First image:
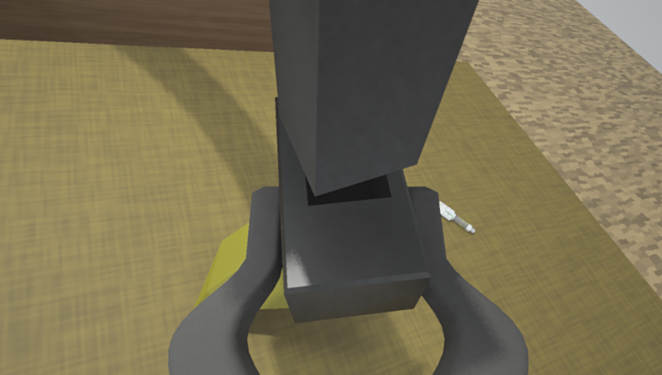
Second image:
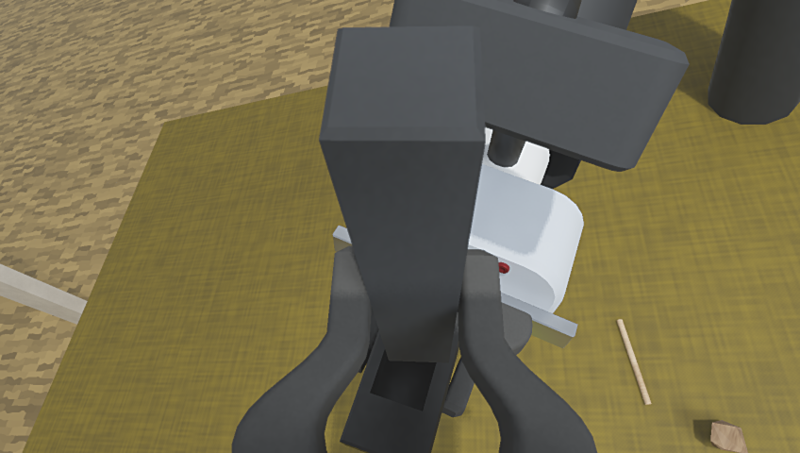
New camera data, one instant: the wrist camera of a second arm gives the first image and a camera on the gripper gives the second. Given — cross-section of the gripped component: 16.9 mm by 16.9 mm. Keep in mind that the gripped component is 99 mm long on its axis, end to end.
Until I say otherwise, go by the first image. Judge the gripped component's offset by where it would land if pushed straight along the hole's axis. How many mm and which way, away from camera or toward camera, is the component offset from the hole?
9 mm toward the camera.

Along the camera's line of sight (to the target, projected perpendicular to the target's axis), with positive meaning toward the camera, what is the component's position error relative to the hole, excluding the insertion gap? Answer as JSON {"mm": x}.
{"mm": 9}

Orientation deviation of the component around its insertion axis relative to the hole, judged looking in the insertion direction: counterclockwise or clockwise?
counterclockwise

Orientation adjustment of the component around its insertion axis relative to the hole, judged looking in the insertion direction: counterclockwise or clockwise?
clockwise

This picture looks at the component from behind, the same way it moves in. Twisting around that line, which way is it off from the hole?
Counterclockwise.

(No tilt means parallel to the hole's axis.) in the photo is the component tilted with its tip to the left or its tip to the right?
left

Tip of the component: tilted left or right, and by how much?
Left by 4°

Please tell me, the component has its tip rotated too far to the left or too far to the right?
Too far to the left.
